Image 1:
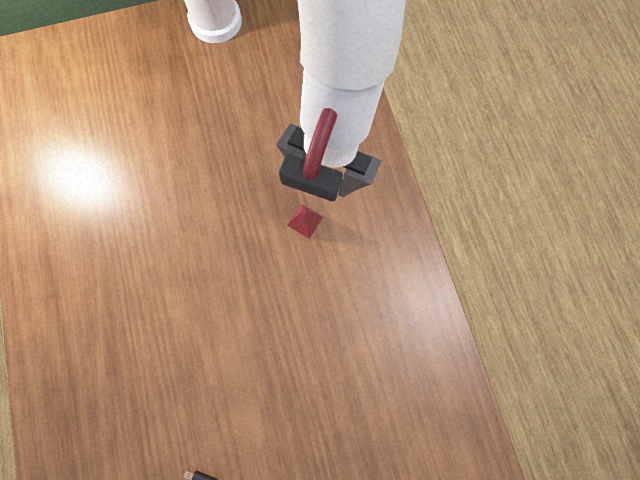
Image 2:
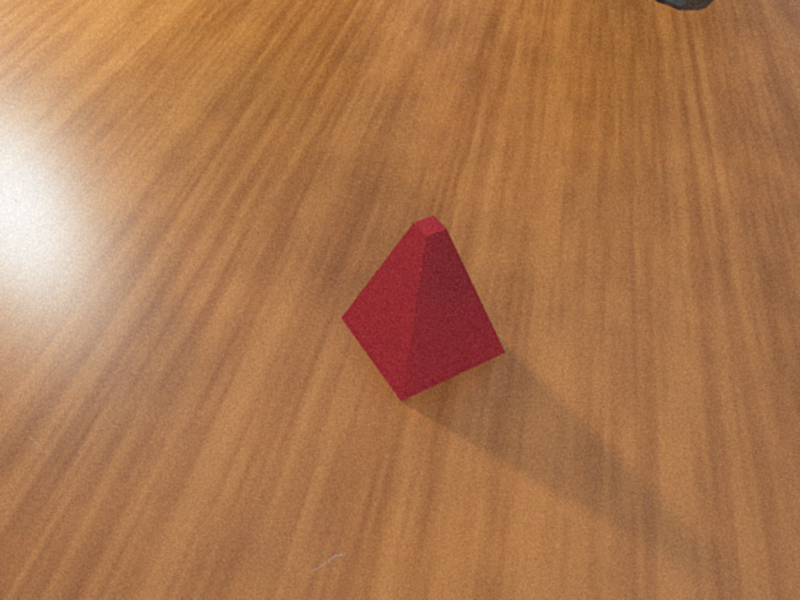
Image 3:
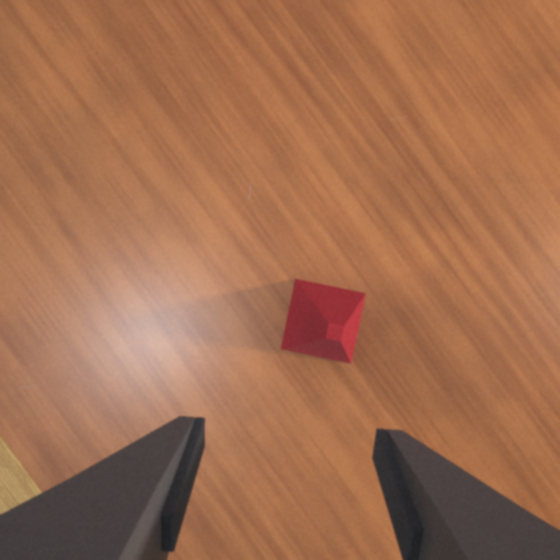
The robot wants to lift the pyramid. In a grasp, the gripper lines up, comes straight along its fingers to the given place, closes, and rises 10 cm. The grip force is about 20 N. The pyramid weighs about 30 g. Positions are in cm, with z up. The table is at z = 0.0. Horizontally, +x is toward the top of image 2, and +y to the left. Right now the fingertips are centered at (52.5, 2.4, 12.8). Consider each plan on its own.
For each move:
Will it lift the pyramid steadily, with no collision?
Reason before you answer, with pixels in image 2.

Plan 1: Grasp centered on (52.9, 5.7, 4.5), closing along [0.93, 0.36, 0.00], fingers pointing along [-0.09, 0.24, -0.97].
Open fingertips: (386, 196) and (441, 287)
Their height above the table: 4.5 cm
Way in: clear.
The fingers overlap it by 0.6 cm from their tips.
Width at the pads: 1.0 cm
Once gripped, the pads press on it about 20° from head-on.
Weight: about 30 g
Center of mass: (424, 305)
The pads can hold that.
Answer: Yes

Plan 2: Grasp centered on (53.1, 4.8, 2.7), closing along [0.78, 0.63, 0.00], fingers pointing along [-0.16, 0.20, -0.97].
Open fingertips: (396, 239) and (486, 316)
Their height above the table: 2.7 cm
Way in: clear.
The fingers overlap it by 1.9 cm from their tips.
Width at the pads: 2.2 cm
Once gripped, the pads press on it about 20° from head-on.
Weight: about 30 g
Center of mass: (424, 305)
The pads can hold that.
Answer: Yes

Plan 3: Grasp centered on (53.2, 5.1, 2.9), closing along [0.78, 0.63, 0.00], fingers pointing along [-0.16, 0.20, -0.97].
Open fingertips: (388, 234) and (478, 311)
Their height above the table: 2.9 cm
Way in: clear.
The fingers overlap it by 2.0 cm from their tips.
Width at the pads: 2.1 cm
Once gripped, the pads press on it about 20° from head-on.
Weight: about 30 g
Center of mass: (424, 305)
The pads can hold that.
Answer: Yes

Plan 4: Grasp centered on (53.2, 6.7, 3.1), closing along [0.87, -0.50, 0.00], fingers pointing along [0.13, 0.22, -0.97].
Open fingertips: (343, 308) and (414, 226)
Their height above the table: 3.1 cm
Way in: clear.
The fingers overlap it by 2.0 cm from their tips.
They meet a corner or a slope.
That's too steep for friction to hold.
Answer: No

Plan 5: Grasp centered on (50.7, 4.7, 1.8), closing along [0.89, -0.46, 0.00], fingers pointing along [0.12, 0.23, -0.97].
Open fingertips: (410, 405) and (471, 307)
Their height above the table: 1.8 cm
Way in: a finger hits the pyramid at (471, 280).
Answer: No

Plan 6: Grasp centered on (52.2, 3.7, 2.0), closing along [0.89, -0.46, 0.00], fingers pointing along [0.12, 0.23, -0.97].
Open fingertips: (445, 359) and (499, 271)
Their height above the table: 2.0 cm
Way in: clear.
The fingers overlap it by 0.7 cm from their tips.
They meet a corner or a slope.
That's too steep for friction to hold.
Answer: No
